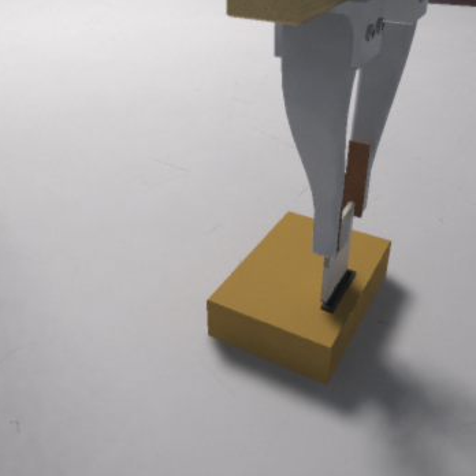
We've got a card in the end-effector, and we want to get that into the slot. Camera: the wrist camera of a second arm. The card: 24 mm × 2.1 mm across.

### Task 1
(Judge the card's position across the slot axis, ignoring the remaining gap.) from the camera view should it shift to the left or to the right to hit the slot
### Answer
to the right
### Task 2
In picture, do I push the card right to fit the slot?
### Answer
Yes
